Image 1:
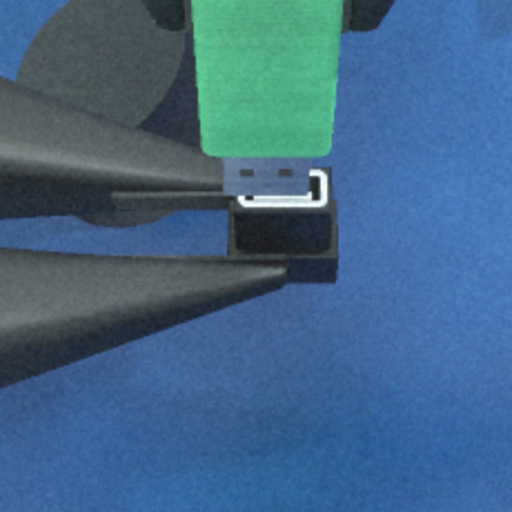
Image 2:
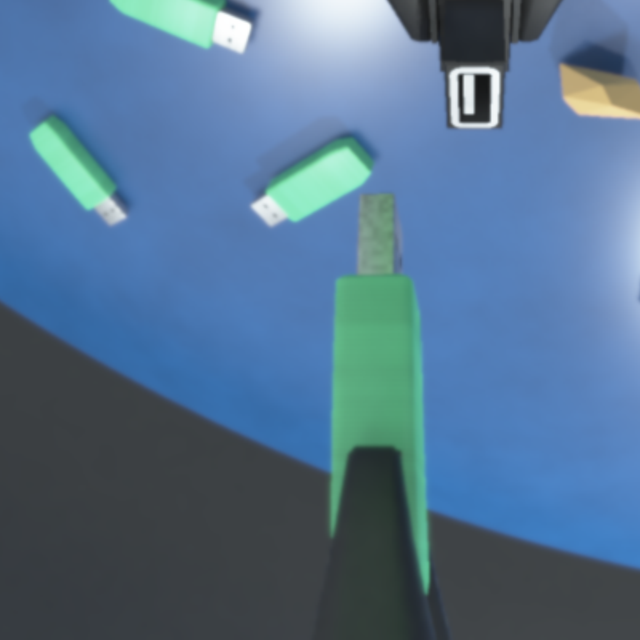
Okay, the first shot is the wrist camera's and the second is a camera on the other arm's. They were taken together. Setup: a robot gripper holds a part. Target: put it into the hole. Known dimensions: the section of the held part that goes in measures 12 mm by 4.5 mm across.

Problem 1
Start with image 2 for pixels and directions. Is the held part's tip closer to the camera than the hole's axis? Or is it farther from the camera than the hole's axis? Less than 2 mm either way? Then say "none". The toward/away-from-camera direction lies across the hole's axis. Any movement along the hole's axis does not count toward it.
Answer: none
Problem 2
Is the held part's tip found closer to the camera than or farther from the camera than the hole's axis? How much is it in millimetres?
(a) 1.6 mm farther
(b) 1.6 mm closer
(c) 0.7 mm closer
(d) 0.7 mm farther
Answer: b
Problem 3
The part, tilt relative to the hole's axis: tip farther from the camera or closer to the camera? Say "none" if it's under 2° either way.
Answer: none
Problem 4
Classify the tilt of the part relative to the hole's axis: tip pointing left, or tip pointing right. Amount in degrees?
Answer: Left, 3°
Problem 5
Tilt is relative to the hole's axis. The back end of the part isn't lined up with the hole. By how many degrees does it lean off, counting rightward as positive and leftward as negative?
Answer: +3°
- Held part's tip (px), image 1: x=266, y=183
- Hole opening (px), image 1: x=283, y=188
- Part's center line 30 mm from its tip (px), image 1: x=267, y=39
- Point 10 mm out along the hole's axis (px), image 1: x=282, y=155
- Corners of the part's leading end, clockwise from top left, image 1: x=224, y=170, x=307, y=171, x=308, y=196, x=223, y=196
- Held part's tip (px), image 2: x=381, y=214
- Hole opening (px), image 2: x=474, y=99
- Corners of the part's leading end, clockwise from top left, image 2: x=359, y=192, x=394, y=191, x=402, y=233, x=370, y=234
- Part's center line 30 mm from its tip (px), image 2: x=381, y=438
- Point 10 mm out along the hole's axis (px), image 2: x=474, y=154
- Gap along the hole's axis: 21.2 mm
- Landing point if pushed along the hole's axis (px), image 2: x=392, y=89
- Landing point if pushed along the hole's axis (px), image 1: x=267, y=253
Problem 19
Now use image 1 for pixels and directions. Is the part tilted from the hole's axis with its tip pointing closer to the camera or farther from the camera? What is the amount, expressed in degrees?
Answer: Closer, 3°
